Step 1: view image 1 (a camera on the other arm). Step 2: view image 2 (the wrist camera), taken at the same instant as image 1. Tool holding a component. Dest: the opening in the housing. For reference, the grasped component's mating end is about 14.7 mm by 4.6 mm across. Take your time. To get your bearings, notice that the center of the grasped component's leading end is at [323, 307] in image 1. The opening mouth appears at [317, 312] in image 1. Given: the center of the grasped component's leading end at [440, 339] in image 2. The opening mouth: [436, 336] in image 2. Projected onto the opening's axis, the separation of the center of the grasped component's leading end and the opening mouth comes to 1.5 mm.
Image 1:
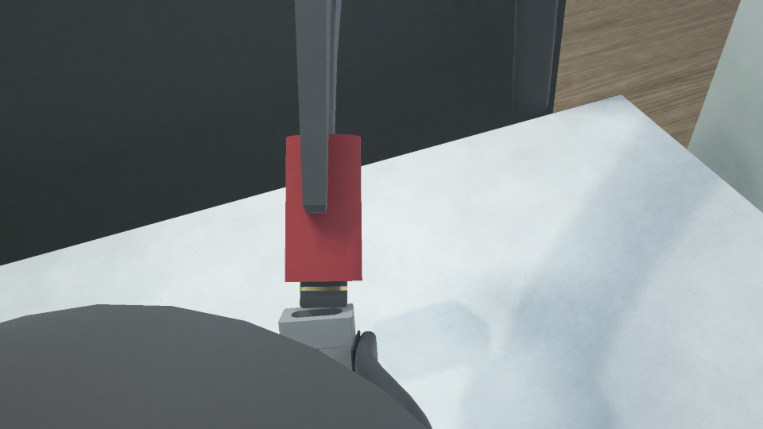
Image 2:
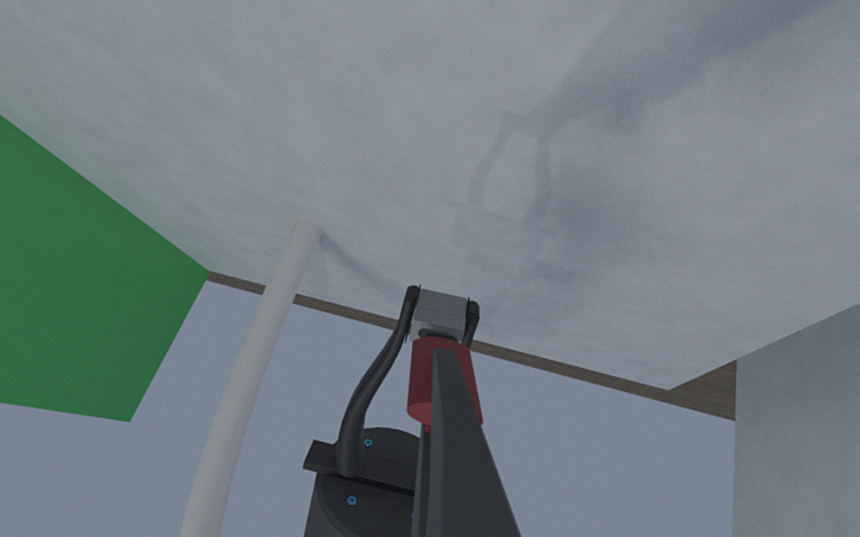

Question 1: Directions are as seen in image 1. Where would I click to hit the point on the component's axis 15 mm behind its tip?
[323, 258]

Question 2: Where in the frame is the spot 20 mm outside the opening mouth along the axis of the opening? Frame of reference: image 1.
[311, 250]

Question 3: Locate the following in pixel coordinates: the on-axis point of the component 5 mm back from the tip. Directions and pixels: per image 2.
[441, 344]

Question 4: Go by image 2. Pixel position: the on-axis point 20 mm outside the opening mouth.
[431, 370]

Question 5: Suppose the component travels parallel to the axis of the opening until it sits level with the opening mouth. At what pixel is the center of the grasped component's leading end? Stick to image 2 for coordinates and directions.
[441, 337]

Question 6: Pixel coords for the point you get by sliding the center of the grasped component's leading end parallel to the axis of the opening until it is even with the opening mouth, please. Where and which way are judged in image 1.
[324, 312]

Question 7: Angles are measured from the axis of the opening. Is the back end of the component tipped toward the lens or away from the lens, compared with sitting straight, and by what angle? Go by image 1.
Away from the lens, 16°

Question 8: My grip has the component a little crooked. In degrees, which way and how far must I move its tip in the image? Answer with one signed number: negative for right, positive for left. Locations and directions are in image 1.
-5°

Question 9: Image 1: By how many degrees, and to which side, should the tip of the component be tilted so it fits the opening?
5° to the right

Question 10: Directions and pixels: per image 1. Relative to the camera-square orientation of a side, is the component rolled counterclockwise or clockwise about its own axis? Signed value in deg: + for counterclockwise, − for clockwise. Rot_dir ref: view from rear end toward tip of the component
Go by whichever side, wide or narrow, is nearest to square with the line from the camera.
-6
